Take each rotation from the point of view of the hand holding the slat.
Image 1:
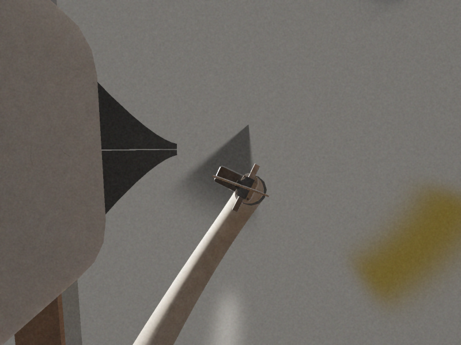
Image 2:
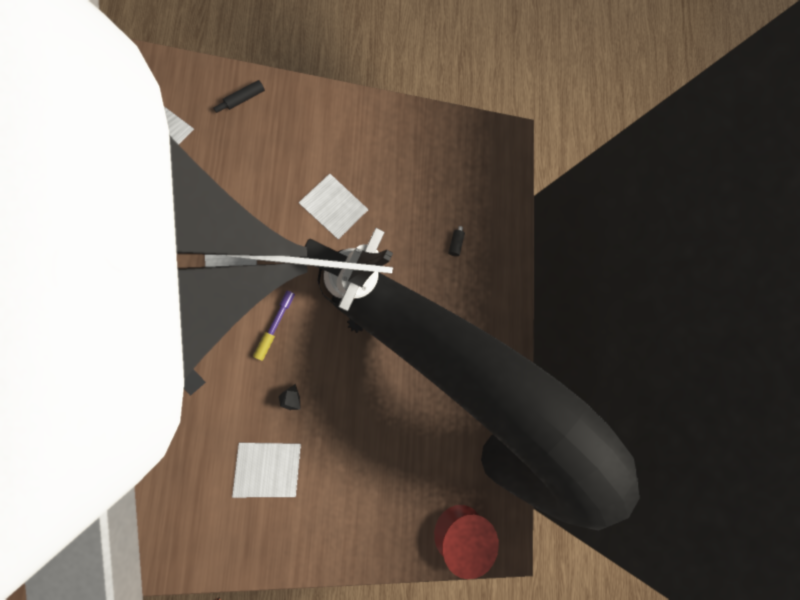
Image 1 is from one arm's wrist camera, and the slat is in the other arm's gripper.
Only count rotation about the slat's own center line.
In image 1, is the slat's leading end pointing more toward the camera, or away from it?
toward
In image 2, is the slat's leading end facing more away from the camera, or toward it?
away
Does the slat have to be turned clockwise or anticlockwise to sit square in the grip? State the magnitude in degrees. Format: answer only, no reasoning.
anticlockwise, 7°
